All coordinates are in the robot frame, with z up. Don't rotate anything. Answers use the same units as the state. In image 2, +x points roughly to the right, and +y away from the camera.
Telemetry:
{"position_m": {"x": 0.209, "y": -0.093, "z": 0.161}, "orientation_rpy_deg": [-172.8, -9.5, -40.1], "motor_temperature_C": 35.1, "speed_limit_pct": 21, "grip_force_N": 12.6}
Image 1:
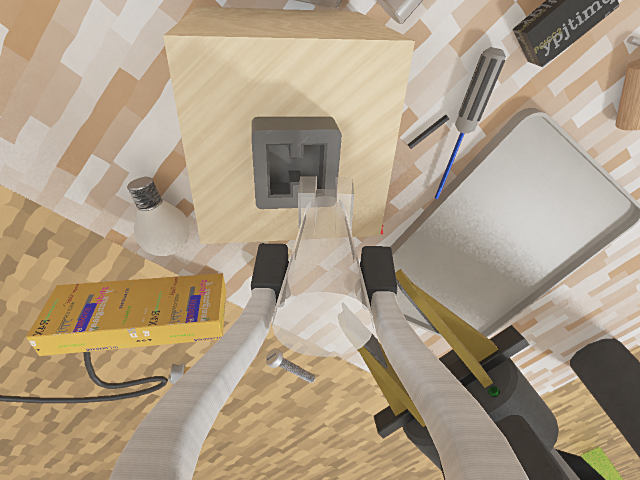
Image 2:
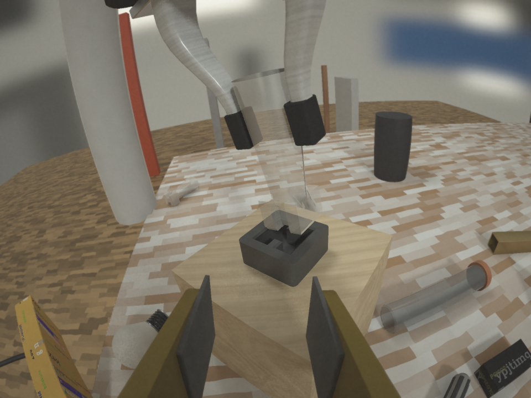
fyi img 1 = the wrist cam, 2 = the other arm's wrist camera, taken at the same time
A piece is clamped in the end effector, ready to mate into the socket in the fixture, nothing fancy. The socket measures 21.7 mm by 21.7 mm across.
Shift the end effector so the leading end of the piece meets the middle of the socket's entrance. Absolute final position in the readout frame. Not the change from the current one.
{"x": 0.205, "y": -0.083, "z": 0.148}
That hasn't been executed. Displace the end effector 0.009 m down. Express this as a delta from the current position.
{"x": 0.000, "y": 0.000, "z": -0.009}
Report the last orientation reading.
[-172.8, -9.5, -40.1]
